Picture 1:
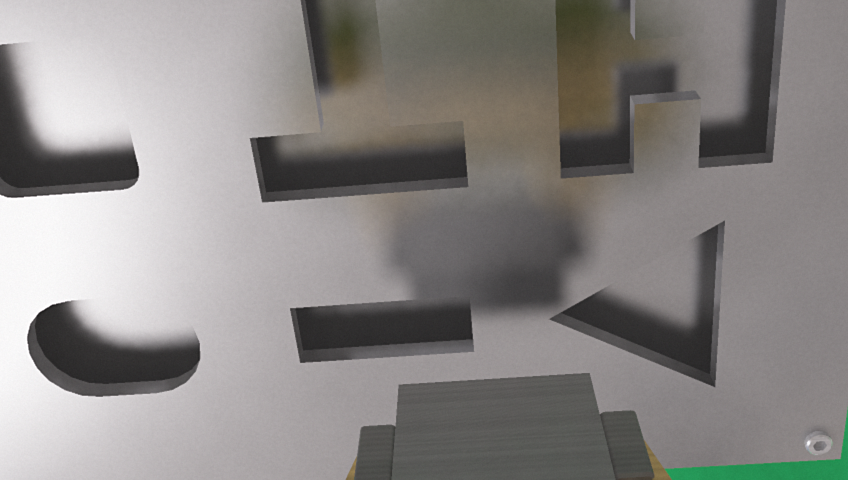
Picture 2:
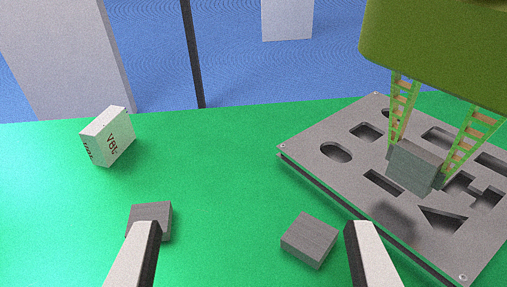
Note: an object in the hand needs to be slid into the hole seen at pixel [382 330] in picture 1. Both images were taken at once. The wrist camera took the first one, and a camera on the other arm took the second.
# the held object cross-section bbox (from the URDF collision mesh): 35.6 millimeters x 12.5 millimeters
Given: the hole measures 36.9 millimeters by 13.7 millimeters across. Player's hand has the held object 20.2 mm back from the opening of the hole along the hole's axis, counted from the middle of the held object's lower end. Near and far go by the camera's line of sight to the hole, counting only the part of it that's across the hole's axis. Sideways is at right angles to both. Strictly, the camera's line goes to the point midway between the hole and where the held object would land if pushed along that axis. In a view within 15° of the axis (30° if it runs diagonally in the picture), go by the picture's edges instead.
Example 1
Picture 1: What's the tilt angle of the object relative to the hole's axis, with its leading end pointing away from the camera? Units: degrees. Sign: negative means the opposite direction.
2.2
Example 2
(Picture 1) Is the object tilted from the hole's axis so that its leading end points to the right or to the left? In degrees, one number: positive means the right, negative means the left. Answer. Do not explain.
-0.3
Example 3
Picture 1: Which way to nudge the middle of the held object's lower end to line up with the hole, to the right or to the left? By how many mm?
left, 23 mm
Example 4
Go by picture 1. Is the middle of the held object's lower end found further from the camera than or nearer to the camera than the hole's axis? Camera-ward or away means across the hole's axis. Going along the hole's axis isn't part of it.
further
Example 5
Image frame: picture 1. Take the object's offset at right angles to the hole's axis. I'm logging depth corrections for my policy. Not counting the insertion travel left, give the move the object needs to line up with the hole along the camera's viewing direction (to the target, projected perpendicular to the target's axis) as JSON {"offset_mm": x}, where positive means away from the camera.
{"offset_mm": -3}
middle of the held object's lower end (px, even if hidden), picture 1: (495, 404)
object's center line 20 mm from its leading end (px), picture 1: (500, 473)
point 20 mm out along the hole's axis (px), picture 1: (376, 388)
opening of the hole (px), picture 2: (383, 182)
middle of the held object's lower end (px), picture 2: (406, 183)
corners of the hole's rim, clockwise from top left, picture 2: (362, 175), (371, 168), (405, 190), (396, 197)
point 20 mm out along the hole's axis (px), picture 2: (387, 167)
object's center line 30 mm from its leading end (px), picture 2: (417, 157)
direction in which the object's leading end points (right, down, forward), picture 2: [0.00, 0.78, 0.62]
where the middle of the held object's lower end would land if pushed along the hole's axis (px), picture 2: (401, 199)
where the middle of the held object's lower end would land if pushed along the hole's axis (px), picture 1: (491, 344)
